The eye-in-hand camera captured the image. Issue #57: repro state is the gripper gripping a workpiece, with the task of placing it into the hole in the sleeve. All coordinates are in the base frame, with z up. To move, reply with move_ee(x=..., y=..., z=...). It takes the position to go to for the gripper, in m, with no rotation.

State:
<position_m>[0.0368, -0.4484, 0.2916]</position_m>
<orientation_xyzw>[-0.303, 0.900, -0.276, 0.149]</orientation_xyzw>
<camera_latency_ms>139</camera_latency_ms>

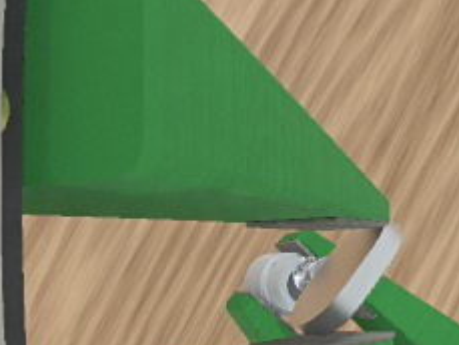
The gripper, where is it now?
[0.0368, -0.4484, 0.2916]
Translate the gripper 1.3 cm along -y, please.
move_ee(x=0.0368, y=-0.4614, z=0.2916)
